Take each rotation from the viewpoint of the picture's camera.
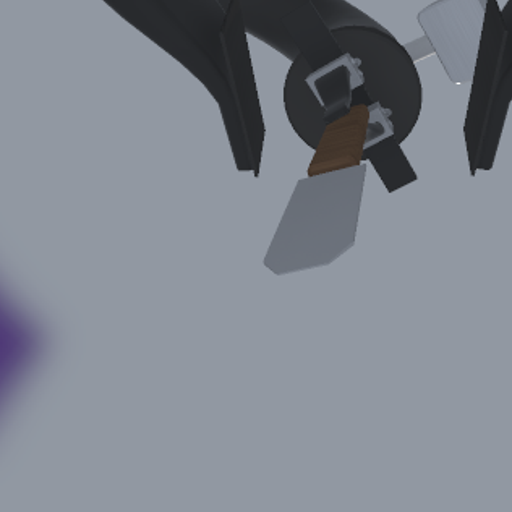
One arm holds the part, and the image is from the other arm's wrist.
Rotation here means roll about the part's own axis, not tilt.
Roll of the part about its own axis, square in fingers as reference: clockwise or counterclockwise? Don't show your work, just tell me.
clockwise
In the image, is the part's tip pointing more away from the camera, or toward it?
toward
